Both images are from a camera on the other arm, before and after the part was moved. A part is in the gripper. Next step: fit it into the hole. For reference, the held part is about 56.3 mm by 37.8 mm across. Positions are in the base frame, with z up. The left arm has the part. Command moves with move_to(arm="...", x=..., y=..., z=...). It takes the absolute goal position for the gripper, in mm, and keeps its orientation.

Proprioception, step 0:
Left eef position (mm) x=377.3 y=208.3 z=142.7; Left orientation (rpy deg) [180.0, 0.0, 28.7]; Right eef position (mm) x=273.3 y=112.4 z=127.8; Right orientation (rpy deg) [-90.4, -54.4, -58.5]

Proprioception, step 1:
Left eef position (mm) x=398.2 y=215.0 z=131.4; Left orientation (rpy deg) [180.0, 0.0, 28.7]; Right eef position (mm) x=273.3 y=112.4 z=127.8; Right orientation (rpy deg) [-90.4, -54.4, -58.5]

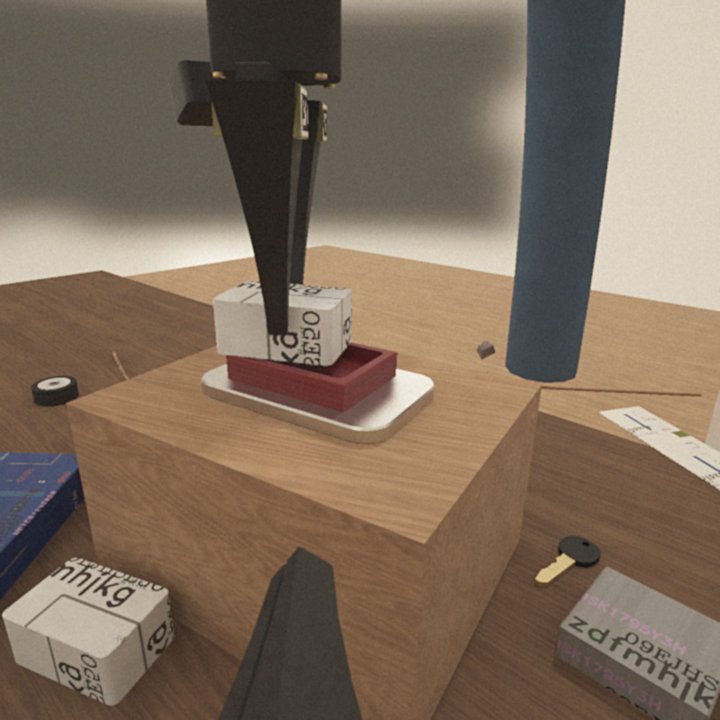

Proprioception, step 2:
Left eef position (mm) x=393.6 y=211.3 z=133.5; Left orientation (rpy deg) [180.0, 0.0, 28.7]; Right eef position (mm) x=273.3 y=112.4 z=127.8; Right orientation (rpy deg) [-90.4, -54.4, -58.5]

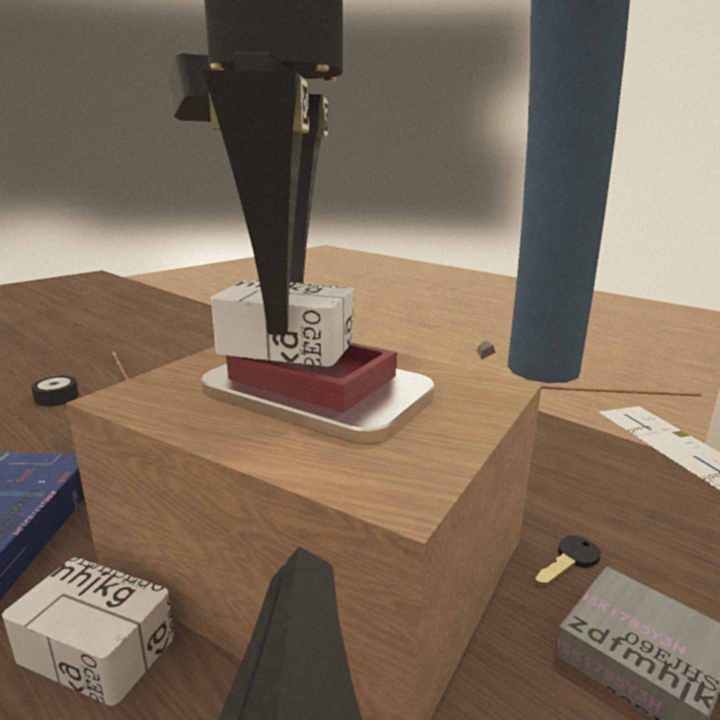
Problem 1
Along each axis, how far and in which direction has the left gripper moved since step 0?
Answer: x=16.3 y=3.0 z=-9.2
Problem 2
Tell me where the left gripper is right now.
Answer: x=393.6 y=211.3 z=133.5
